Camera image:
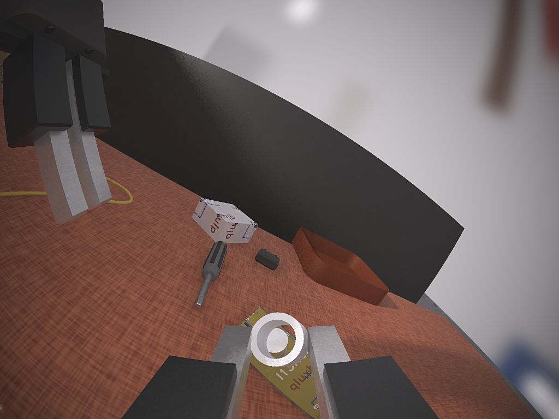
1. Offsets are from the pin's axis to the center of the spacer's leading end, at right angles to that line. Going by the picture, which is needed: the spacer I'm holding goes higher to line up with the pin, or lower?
higher
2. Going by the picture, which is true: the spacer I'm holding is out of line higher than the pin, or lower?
lower
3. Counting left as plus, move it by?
5 mm
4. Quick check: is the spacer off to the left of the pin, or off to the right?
It's off to the right.
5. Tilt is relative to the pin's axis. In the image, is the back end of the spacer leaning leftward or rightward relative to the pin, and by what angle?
Leftward, 17.8°
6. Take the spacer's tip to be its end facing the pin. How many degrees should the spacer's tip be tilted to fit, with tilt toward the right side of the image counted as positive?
-17.8°
